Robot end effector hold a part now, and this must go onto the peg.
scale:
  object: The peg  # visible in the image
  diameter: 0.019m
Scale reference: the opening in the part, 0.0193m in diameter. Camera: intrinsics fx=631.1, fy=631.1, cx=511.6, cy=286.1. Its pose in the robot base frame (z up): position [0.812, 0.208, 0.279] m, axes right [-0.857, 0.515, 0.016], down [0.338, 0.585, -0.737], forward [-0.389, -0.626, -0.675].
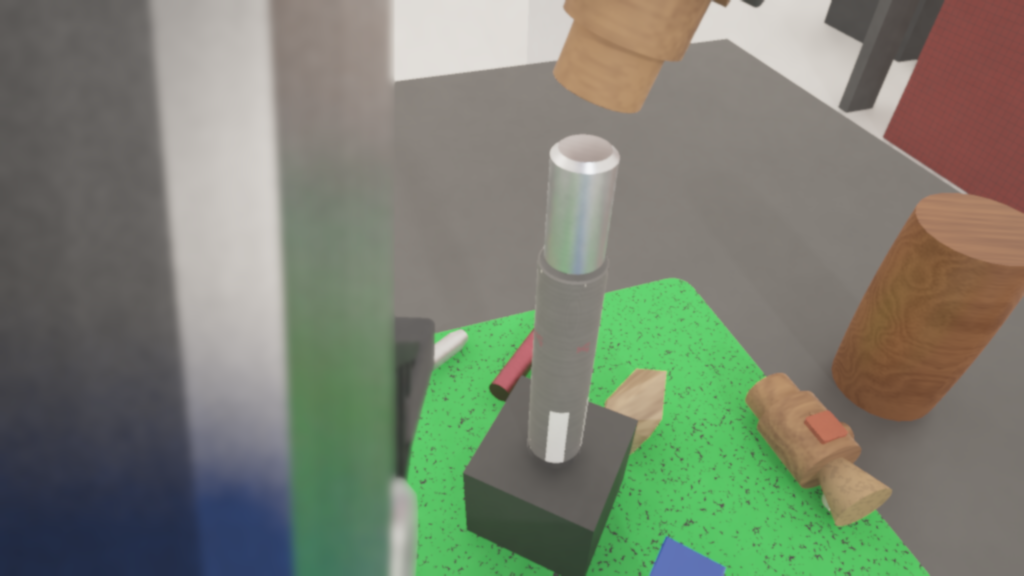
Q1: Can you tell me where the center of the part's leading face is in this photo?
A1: (596, 89)
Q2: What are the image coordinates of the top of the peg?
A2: (585, 148)
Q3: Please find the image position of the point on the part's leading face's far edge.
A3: (596, 75)
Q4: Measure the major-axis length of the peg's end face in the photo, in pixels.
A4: 55
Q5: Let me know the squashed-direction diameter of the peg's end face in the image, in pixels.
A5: 28
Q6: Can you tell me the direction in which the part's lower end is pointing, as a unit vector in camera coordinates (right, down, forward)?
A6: [-0.34, 0.75, 0.57]
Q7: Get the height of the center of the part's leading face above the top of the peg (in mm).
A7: 13.2
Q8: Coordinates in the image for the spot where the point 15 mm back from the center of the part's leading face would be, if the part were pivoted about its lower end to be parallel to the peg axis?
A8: (603, 33)
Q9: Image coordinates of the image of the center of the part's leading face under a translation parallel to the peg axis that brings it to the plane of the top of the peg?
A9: (591, 134)
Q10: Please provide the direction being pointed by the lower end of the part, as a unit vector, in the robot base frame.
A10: [0.32, -0.09, -0.94]
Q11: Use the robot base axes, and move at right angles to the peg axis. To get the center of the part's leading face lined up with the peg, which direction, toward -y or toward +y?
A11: +y
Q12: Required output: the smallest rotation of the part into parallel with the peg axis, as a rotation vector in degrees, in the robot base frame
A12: [5, 19, 0]
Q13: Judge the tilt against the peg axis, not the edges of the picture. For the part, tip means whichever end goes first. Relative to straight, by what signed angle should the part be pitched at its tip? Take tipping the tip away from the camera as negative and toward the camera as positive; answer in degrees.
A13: -8°
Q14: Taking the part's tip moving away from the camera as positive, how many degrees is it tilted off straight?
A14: -8°
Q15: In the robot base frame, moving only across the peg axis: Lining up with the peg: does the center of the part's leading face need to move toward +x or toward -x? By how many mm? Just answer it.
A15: 6.0 mm +x
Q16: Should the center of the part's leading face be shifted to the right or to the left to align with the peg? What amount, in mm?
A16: 1.3 mm left
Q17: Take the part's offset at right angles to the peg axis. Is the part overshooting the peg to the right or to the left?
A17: right
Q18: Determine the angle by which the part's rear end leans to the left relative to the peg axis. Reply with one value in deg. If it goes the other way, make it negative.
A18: -18
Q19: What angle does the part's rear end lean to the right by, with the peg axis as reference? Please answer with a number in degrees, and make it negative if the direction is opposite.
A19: +18
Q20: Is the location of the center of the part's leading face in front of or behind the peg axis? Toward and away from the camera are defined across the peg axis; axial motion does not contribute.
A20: Behind
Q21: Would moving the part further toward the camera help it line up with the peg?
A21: Yes
